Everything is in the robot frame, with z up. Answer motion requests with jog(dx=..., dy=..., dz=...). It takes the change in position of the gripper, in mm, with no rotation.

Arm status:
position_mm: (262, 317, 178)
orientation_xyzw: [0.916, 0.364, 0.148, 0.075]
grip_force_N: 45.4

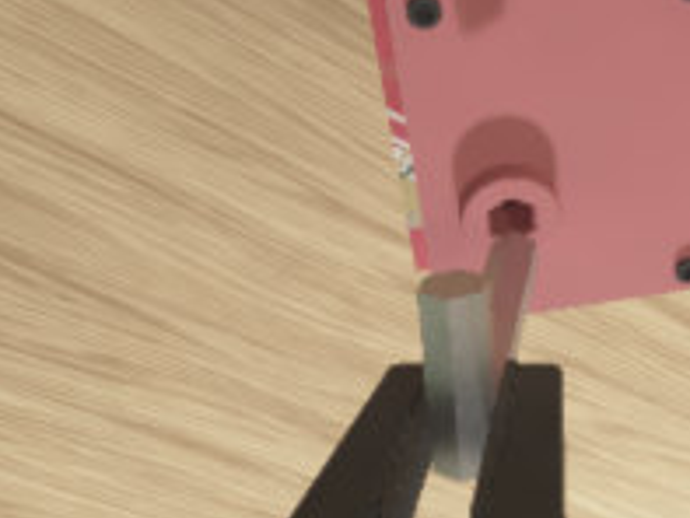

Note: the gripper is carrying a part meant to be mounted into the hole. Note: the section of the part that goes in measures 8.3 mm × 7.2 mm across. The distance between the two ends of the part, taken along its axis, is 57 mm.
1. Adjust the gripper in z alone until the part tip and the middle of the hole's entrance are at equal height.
jog(dx=0, dy=0, dz=-10)
